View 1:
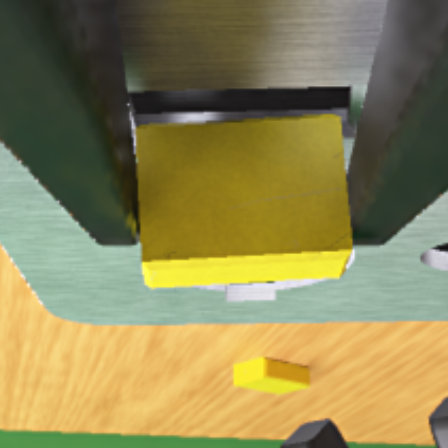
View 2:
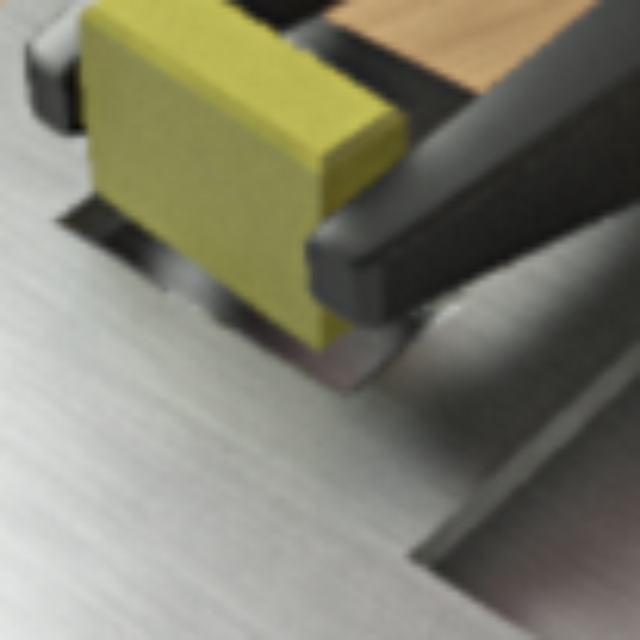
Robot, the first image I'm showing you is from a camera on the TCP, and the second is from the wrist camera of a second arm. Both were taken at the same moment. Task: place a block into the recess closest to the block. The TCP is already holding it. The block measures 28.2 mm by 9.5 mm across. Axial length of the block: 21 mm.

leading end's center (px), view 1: (236, 131)
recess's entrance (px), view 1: (239, 116)
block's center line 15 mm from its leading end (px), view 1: (243, 231)
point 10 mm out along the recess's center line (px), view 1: (240, 182)
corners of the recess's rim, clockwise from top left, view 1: (124, 98), (354, 92), (347, 133), (134, 138)
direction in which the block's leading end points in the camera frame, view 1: [-0.06, -0.98, 0.21]
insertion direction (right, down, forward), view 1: [0.00, -0.98, 0.21]
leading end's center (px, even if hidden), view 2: (241, 247)
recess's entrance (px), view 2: (255, 258)
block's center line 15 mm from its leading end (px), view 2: (238, 113)
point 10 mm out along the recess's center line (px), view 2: (248, 169)
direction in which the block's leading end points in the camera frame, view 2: [-0.02, 0.73, 0.68]
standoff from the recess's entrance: 1.8 mm
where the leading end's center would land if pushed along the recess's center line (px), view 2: (242, 262)
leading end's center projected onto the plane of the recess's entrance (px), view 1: (236, 120)
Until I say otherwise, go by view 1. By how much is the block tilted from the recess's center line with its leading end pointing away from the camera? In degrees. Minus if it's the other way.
0
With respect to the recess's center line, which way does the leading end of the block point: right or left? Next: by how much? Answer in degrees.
3 degrees left
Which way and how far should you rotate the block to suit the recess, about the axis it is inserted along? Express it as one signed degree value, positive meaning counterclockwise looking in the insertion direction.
+3°
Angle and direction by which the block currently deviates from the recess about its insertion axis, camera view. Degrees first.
3° clockwise
